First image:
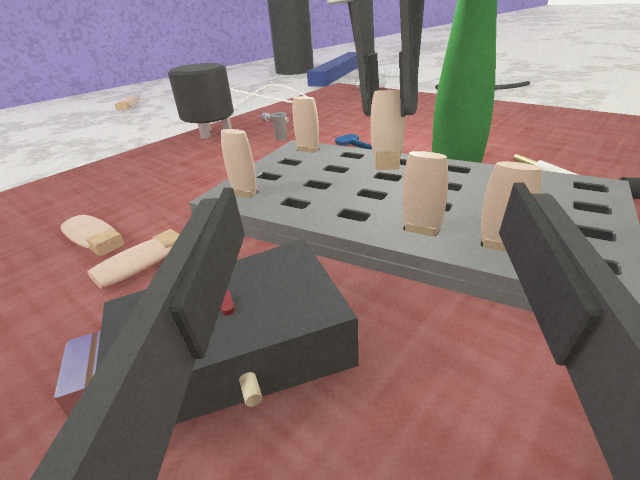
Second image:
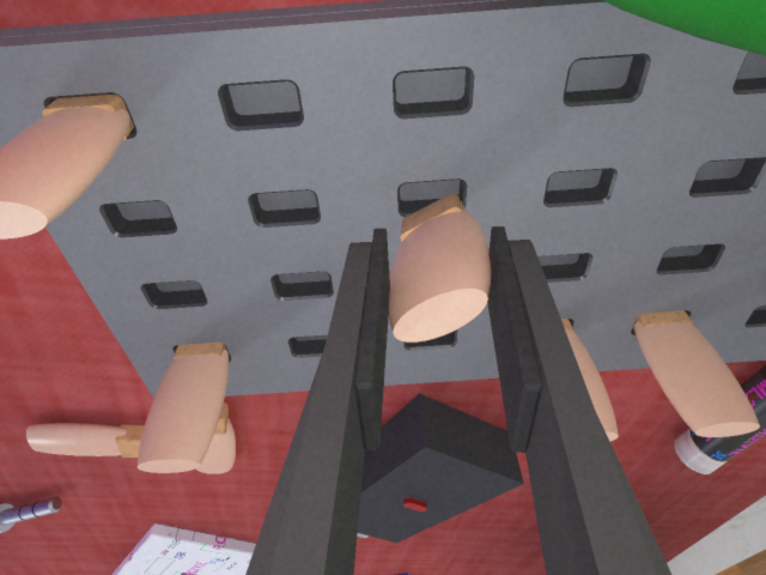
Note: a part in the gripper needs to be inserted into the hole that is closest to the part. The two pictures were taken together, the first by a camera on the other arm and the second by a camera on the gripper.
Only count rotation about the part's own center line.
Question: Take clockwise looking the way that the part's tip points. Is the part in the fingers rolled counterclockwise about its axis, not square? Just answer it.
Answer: yes
